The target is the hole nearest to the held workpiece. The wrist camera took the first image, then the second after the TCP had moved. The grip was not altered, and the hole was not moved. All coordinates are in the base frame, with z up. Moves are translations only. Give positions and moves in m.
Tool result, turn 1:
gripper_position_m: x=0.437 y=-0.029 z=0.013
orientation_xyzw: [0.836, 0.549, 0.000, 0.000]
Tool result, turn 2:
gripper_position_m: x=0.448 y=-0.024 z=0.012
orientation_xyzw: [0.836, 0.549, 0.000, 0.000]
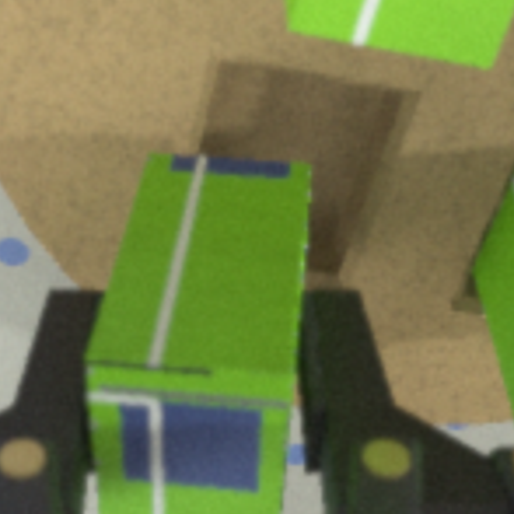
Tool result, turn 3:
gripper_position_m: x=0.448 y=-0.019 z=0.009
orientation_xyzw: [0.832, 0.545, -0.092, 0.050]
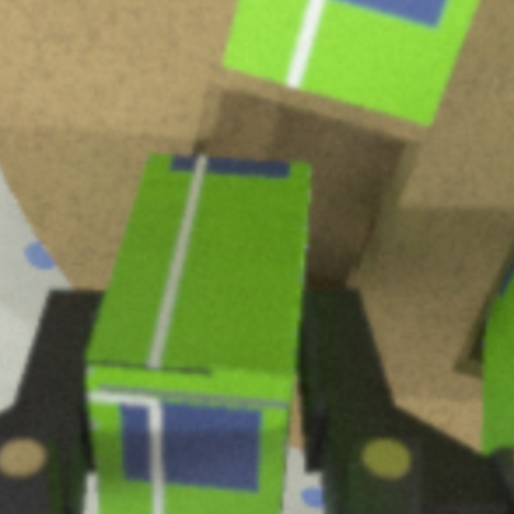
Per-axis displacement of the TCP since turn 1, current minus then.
x=0.011 y=0.010 z=-0.004
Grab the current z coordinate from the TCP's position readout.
0.009 m
